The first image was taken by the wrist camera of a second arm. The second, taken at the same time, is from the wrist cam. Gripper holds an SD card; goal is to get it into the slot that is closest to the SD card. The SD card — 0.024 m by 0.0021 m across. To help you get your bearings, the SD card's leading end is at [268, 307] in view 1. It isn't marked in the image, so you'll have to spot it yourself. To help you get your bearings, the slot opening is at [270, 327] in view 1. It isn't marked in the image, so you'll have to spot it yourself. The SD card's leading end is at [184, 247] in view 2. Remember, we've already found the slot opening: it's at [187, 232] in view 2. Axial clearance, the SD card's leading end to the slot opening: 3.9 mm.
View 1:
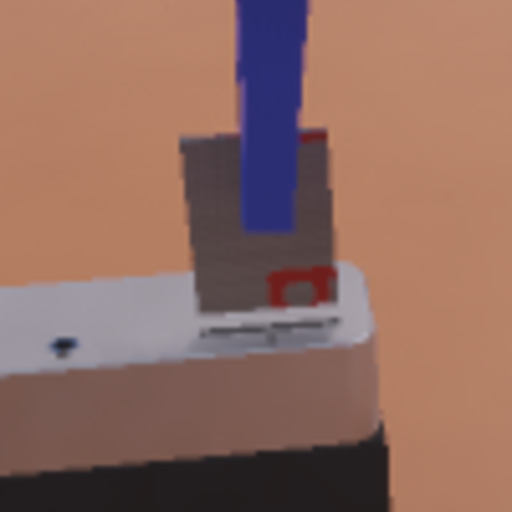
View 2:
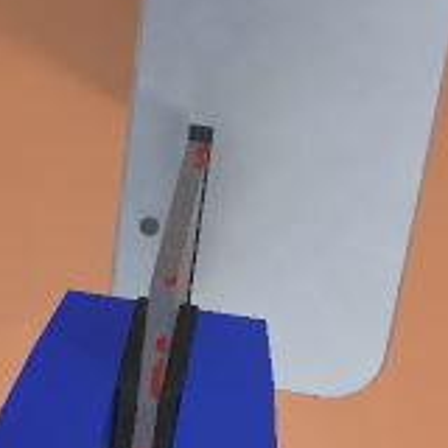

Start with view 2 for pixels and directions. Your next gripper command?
It's lined up and straight, so slide it straight in.
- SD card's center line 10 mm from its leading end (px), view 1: [264, 255]
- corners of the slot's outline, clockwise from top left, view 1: [198, 329], [340, 317], [341, 324], [199, 336]
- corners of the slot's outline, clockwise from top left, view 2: [190, 123], [214, 127], [185, 333], [162, 330]
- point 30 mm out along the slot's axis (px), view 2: [155, 371]
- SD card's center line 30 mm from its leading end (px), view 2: [150, 393]
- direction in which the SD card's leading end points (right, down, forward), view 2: [-0.01, -0.46, 0.89]
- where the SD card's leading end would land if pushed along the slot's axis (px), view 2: [187, 232]
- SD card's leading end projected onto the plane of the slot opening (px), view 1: [270, 327]
